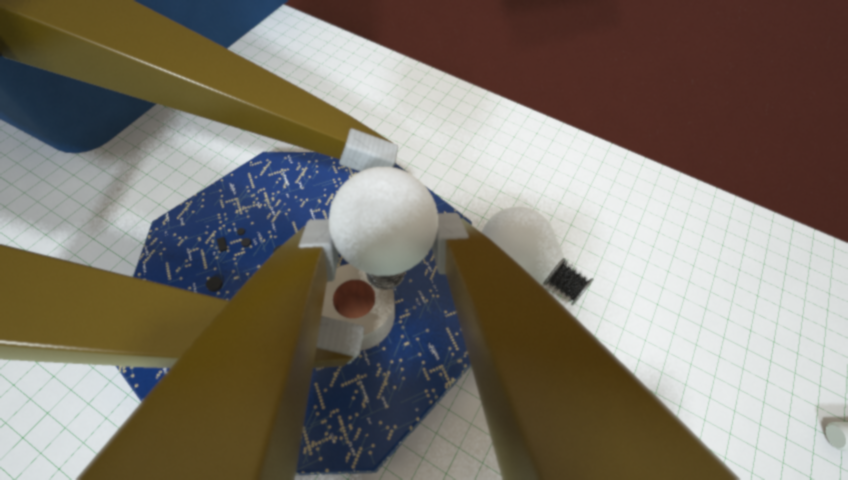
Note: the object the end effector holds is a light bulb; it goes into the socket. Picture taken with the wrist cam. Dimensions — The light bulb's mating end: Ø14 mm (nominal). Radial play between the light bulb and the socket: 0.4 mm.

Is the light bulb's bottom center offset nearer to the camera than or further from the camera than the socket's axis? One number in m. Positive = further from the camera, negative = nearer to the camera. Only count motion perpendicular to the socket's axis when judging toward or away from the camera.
0.0056
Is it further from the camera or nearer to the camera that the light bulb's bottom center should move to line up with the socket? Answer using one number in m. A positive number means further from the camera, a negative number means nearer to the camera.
-0.0056
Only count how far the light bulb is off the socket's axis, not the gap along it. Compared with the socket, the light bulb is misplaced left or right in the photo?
Right
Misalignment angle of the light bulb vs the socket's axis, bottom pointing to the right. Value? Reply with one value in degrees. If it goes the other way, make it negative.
-0.9
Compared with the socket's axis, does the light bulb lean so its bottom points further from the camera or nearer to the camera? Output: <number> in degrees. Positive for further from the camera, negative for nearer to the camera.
0.2
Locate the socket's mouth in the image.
[354, 298]
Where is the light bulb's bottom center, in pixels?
[385, 272]
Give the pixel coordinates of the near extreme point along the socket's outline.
[356, 318]
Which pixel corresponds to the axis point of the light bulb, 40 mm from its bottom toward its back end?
[383, 204]
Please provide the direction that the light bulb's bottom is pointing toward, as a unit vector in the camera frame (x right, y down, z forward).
[-0.06, 0.52, 0.85]
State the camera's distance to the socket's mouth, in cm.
15.6 cm
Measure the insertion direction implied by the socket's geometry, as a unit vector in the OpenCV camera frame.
[-0.05, 0.52, 0.85]
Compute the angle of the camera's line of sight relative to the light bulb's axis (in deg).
27.1 deg
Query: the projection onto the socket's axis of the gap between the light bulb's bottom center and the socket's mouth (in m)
0.0050 m
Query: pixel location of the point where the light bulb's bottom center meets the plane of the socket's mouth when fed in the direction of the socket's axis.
[385, 279]
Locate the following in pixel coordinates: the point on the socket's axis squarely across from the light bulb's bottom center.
[352, 292]
